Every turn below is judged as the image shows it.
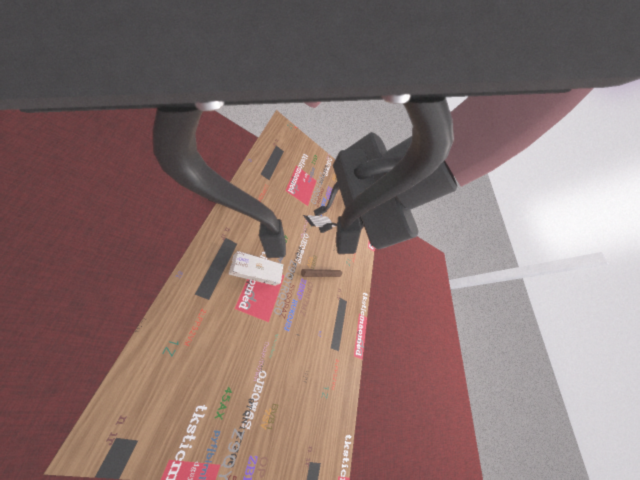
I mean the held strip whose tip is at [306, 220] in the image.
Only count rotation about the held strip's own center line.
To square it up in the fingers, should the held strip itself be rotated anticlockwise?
No

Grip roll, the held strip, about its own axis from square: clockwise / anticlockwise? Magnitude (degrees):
23° anticlockwise
